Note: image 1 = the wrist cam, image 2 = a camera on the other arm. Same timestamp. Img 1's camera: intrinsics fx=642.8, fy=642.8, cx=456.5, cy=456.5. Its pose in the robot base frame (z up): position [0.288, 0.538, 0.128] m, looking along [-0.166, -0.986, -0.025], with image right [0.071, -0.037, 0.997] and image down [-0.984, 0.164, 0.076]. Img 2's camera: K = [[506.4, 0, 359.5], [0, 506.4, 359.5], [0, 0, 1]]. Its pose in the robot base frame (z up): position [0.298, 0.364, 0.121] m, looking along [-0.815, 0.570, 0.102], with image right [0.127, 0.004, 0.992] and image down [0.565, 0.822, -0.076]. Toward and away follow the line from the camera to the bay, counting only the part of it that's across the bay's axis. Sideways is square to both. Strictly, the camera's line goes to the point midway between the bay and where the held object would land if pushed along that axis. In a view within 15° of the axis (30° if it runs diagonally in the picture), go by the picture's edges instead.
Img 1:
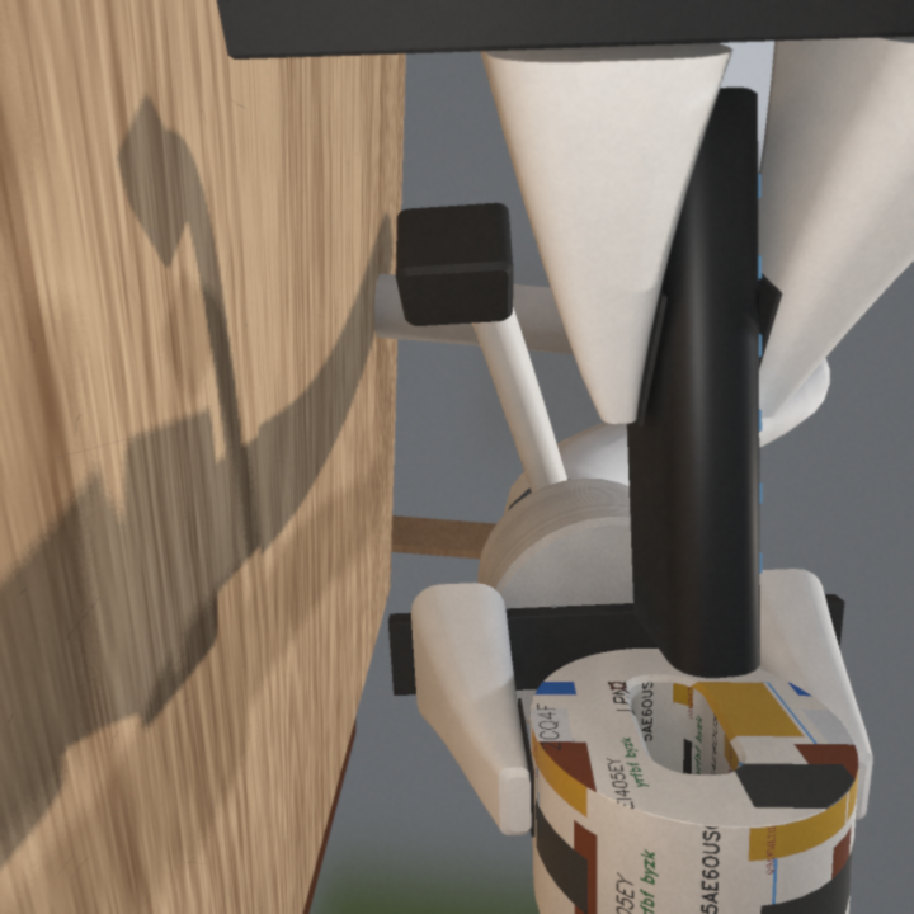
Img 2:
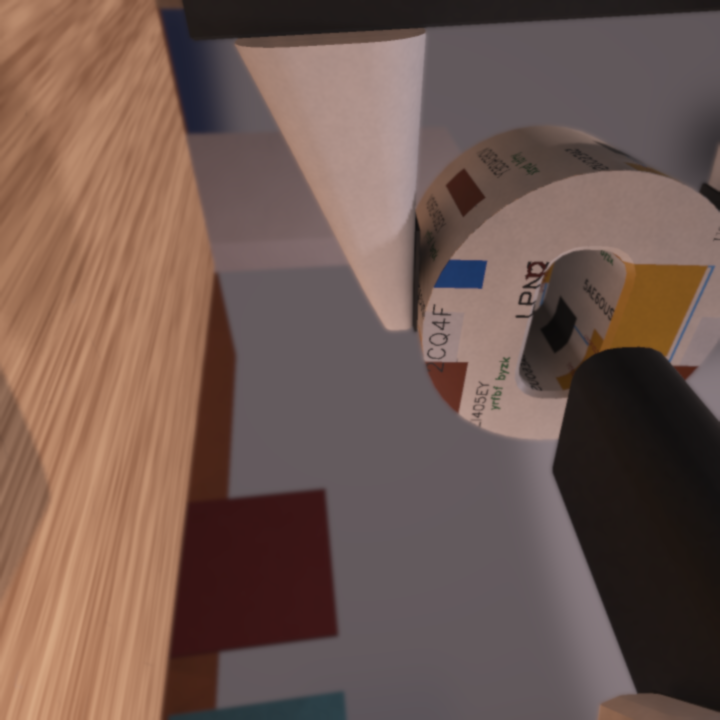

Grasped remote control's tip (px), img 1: [690, 636]
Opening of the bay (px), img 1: [678, 718]
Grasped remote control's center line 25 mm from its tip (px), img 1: [687, 506]
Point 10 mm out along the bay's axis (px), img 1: [679, 672]
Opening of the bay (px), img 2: [571, 329]
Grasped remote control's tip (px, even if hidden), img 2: [605, 423]
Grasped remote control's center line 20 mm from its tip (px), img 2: [658, 518]
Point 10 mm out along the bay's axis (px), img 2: [590, 358]
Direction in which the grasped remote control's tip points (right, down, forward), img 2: [0.02, -0.57, 0.82]
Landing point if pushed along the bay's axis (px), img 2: [563, 356]
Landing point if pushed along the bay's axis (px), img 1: [688, 736]
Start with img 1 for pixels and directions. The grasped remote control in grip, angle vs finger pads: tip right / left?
Right
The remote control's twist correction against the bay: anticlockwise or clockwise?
The twist correction is clockwise.
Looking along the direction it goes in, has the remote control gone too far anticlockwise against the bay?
Yes
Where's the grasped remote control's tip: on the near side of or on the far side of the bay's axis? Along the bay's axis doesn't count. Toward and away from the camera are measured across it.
Near side
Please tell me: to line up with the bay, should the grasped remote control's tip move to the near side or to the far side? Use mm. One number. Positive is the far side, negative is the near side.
6.1
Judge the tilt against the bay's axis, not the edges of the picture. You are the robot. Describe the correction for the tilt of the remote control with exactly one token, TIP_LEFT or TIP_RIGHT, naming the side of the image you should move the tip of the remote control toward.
TIP_LEFT
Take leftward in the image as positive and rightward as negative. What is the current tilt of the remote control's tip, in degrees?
-2°
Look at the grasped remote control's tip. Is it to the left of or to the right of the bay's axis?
Right
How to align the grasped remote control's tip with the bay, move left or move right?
Left
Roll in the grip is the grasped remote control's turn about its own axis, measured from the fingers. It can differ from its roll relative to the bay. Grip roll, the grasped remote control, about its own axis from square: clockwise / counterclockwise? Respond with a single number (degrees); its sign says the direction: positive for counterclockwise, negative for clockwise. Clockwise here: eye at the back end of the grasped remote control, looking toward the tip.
0
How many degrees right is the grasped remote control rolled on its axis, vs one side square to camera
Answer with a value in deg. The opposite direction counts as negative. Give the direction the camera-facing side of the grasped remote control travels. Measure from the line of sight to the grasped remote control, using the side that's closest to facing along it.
20
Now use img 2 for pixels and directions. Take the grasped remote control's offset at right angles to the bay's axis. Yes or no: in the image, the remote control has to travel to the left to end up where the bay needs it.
No
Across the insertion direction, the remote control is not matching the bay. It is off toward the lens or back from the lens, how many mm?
Back from the lens, 5.0 mm.
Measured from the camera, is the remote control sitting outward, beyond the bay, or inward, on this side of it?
Outward
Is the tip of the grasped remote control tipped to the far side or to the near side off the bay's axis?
Far side
